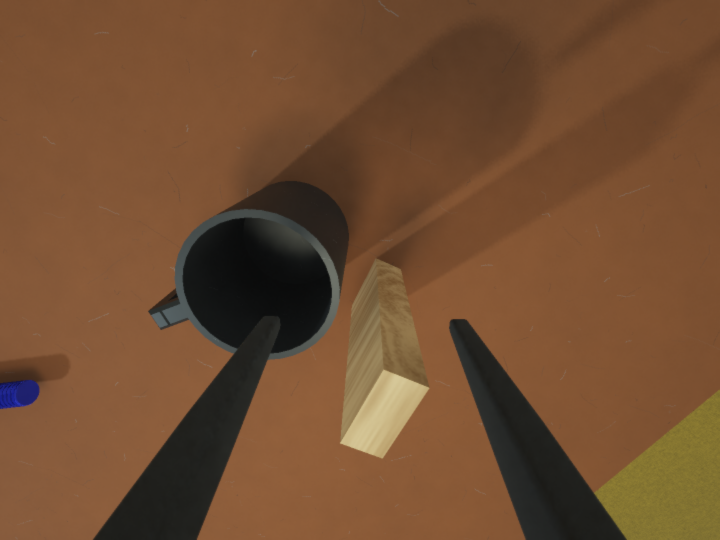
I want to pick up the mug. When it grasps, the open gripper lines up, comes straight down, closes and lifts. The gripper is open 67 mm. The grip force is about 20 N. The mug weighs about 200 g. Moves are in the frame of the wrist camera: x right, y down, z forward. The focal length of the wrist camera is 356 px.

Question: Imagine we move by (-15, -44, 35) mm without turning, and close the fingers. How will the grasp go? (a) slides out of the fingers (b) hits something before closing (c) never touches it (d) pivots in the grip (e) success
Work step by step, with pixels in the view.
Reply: Open fingertips: (265, 223) and (400, 224)
Their height above the table: 62 mm
Way in: clear.
The fingers overlap it by 26 mm from their tips.
Width at the pads: 9 mm
Once gripped, the pads press on it head-on.
Weight: about 200 g
Center of mass: (272, 258), 41 mm horizontally from the middle of where it's gripped
The pads can hold that.
Answer: e

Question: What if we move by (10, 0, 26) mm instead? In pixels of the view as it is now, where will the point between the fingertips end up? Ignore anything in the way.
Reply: (385, 315)

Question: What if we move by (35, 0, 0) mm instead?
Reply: (452, 323)

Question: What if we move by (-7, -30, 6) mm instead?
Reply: (348, 249)

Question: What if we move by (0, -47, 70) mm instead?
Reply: (363, 226)

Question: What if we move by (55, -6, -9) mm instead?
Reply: (513, 311)

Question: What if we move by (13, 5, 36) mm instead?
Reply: (389, 322)

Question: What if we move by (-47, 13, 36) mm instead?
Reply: (268, 338)

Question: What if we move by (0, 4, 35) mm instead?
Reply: (363, 320)
